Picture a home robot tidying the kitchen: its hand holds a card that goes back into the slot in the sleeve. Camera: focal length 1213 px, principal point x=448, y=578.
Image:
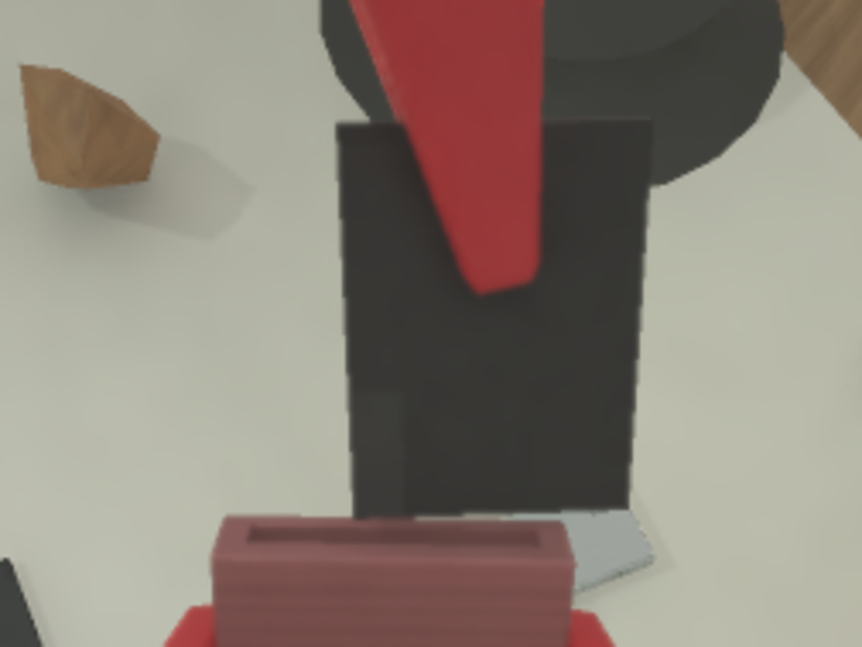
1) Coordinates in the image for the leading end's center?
x=490, y=511
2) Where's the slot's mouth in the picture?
x=394, y=536
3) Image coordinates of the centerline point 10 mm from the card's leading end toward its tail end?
x=491, y=400
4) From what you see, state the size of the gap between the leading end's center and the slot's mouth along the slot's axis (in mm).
1.9 mm
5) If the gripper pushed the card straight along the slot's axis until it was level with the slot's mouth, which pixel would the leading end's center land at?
x=489, y=530
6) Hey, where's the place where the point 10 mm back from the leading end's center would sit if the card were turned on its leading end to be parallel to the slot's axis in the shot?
x=496, y=401
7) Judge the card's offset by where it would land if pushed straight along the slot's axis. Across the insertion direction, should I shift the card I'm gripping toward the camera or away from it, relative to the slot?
I should shift it toward the camera.
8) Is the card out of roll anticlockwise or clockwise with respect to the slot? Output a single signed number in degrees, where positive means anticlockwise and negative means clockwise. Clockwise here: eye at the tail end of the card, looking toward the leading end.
2.4
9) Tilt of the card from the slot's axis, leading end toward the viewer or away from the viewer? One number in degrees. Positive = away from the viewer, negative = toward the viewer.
-0.7
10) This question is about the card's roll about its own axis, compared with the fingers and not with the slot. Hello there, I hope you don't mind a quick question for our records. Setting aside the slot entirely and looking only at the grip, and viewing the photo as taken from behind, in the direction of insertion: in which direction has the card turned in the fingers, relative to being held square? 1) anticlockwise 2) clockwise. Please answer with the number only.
2
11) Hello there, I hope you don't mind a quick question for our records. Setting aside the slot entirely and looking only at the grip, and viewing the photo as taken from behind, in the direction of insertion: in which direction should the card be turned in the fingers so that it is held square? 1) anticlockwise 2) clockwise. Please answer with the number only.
1
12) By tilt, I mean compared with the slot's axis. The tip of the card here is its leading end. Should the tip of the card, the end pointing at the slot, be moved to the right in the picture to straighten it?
No
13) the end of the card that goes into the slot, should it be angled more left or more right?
left
